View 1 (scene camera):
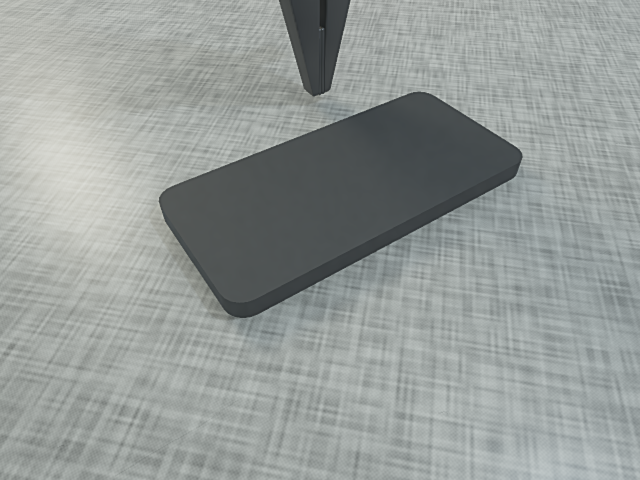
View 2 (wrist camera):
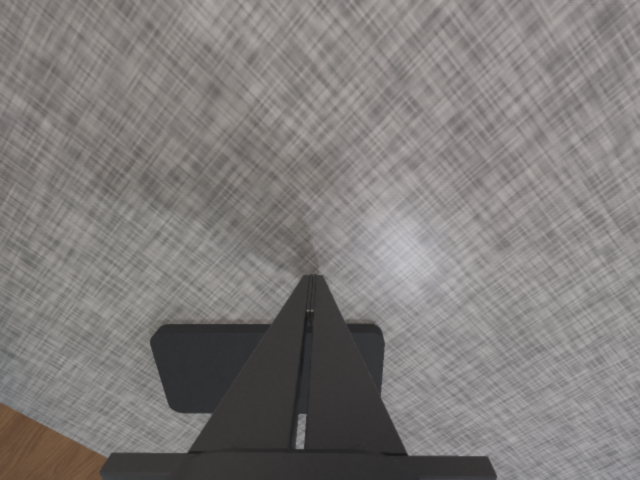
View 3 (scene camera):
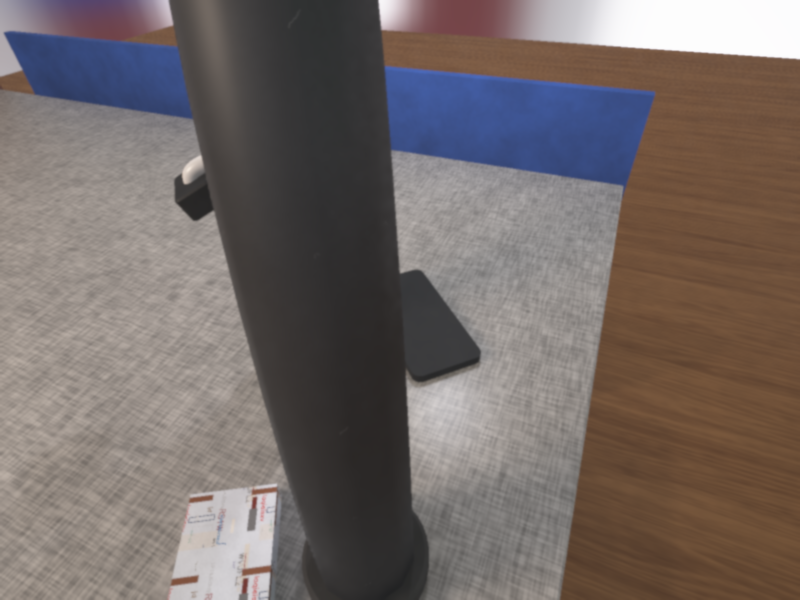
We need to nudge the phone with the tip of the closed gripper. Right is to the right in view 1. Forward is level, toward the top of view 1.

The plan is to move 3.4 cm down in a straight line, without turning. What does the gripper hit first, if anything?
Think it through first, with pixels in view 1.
Path of the gripper's tip: (317, 91) to (317, 140)
Height above the table: 0.5 cm to -2.9 cm
After 0.6 cm, a finger hits the table at (313, 96).
Answer: The table
